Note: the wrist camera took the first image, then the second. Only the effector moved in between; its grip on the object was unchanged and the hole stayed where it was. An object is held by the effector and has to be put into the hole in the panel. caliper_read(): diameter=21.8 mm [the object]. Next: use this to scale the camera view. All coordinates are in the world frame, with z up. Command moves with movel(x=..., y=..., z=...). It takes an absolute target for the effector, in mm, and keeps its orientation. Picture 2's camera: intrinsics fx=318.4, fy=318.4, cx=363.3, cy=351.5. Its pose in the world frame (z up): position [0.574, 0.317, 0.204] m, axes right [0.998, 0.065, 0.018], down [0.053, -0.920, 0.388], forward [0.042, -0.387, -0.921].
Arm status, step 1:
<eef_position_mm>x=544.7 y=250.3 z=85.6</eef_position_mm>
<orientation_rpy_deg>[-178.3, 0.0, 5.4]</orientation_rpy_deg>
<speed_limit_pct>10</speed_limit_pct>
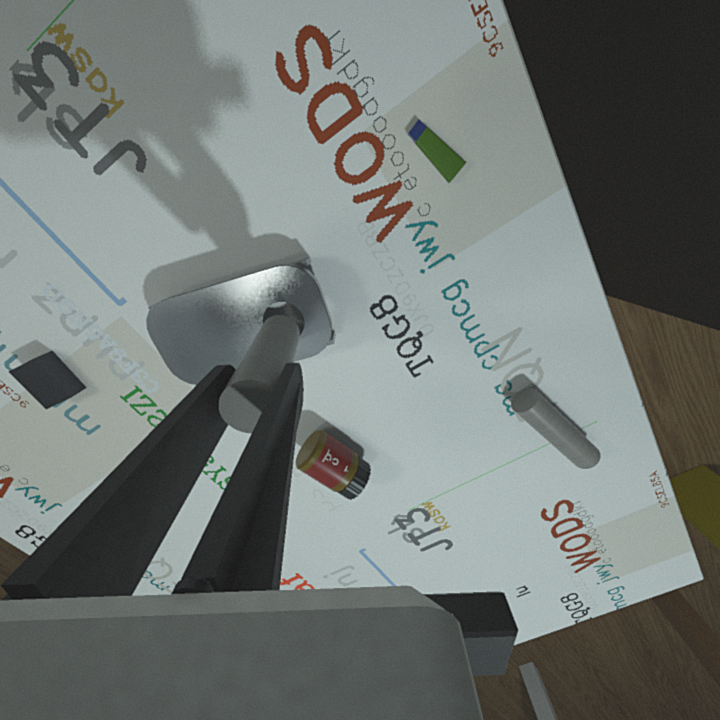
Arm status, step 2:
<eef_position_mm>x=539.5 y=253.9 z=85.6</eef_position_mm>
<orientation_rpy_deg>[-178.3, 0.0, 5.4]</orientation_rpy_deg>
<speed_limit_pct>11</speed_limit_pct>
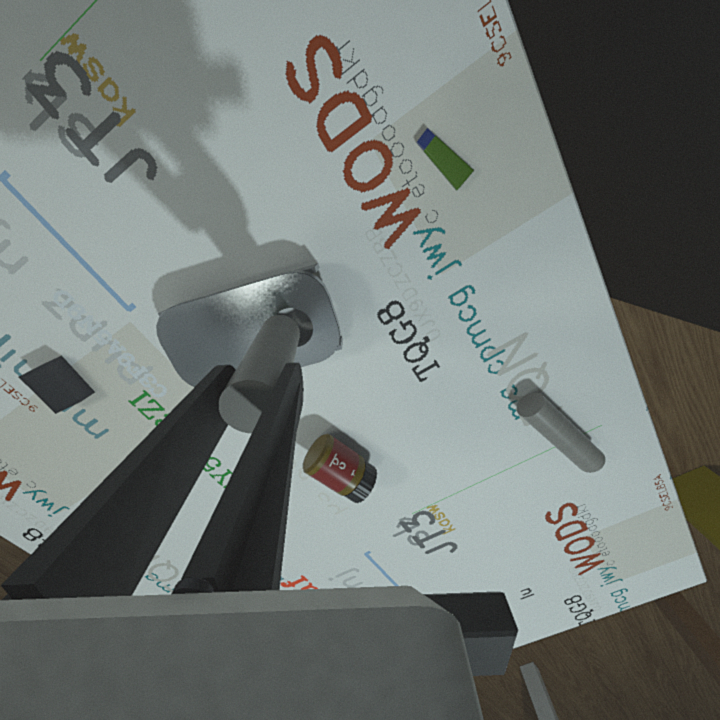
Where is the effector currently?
x=539.5 y=253.9 z=85.6

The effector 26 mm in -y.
movel(x=539.5, y=227.9, z=85.6)

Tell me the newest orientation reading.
[-178.3, 0.0, 5.4]
